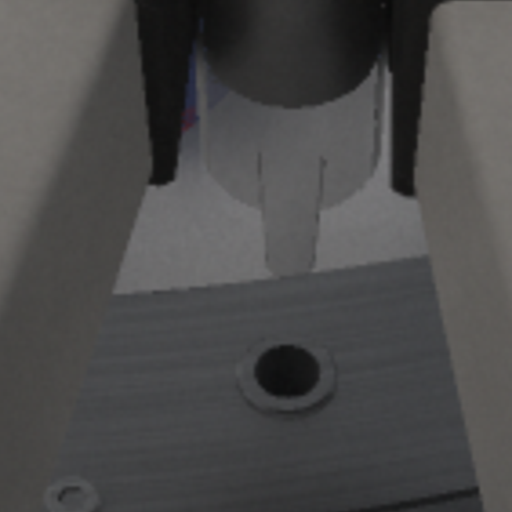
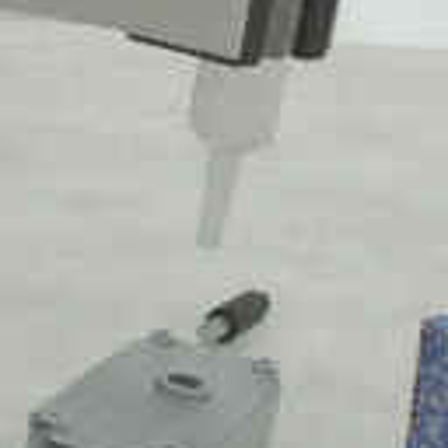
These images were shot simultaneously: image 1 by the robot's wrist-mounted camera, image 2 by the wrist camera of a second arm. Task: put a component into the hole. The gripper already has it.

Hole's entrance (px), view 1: (287, 371)
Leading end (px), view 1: (290, 260)
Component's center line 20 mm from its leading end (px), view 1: (290, 145)
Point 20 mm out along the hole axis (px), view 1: (287, 287)
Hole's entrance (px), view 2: (184, 380)
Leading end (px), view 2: (208, 245)
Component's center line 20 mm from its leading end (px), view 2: (229, 134)
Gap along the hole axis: 26.1 mm
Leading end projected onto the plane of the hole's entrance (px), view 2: (182, 380)
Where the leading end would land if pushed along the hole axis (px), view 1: (290, 374)
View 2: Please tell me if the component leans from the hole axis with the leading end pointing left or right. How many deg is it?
0°
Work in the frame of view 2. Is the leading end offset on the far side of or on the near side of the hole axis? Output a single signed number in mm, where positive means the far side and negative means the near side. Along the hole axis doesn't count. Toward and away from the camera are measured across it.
-0.1
